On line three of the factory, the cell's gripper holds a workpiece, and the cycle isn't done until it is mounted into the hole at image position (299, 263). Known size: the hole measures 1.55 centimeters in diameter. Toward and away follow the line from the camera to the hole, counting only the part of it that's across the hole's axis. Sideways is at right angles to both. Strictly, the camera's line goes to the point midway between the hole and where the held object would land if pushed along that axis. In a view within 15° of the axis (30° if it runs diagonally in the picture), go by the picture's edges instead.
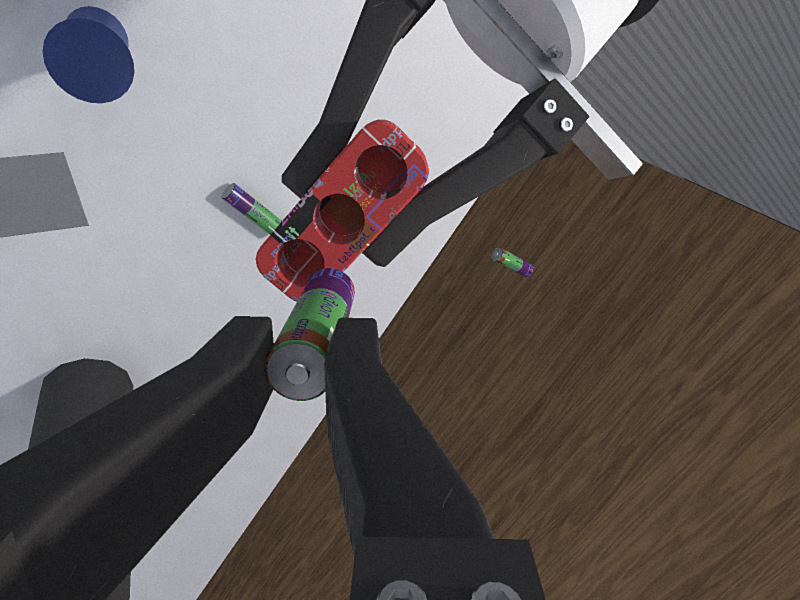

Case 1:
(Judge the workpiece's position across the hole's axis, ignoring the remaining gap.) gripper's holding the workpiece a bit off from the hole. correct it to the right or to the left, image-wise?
to the left
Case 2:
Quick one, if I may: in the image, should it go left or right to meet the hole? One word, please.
left
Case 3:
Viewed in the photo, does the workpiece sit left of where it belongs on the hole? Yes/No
No
